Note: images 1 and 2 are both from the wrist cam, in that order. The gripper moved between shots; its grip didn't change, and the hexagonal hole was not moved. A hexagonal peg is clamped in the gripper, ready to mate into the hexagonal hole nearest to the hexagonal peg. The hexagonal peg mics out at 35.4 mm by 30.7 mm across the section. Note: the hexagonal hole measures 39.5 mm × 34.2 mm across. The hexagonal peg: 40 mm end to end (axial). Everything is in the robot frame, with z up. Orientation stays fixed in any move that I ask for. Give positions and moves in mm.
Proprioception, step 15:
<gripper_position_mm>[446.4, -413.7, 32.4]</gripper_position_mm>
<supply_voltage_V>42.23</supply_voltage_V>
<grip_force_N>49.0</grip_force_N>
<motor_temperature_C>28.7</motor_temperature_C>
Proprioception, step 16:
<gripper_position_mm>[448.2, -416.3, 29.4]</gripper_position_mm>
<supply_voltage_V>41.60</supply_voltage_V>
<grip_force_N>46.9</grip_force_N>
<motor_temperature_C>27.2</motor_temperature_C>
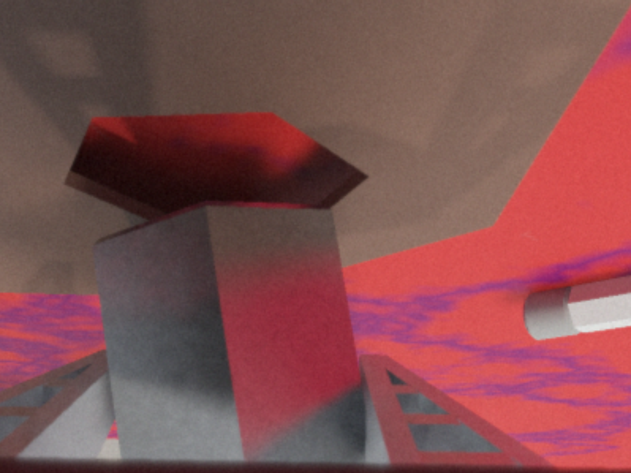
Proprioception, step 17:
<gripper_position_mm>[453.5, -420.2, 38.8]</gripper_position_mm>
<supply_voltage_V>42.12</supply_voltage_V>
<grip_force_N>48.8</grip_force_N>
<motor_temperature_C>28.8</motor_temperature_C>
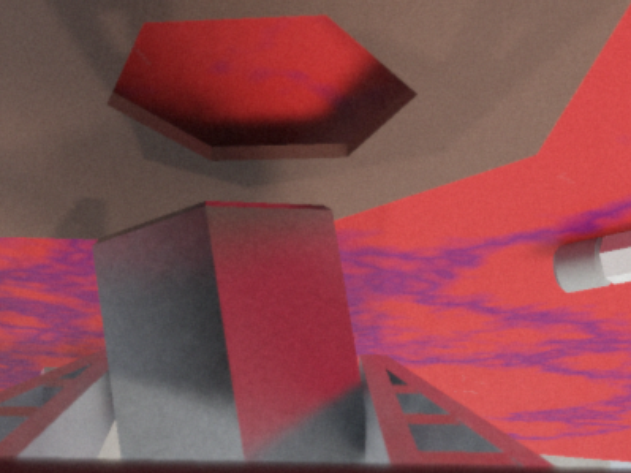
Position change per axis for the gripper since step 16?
[5.3, -3.9, 9.4]
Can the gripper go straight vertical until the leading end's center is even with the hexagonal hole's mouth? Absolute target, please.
[453.5, -420.2, 25.0]
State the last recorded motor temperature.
28.8 C
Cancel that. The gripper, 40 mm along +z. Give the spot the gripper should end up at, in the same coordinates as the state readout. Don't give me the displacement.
[453.5, -420.2, 78.8]
